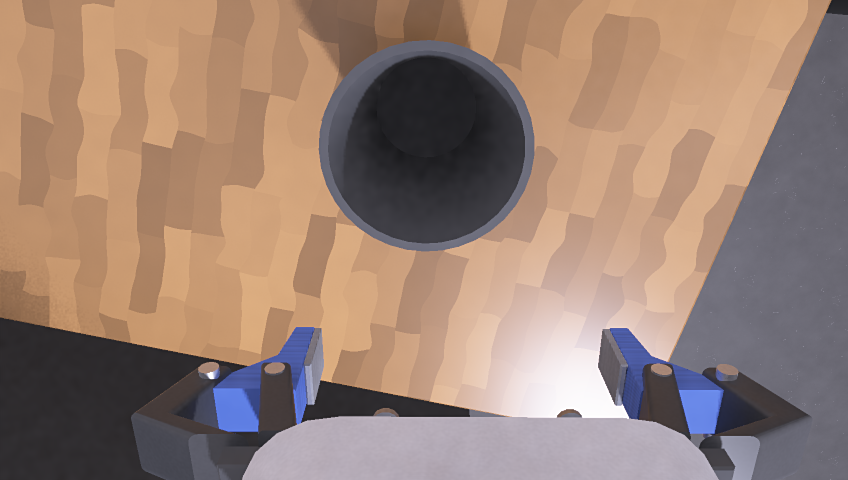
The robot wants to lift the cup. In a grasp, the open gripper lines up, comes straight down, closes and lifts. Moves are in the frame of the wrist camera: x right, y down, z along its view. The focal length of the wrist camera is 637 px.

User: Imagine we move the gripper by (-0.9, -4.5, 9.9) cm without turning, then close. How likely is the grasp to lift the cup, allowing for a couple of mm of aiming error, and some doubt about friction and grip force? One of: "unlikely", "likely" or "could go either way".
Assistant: could go either way
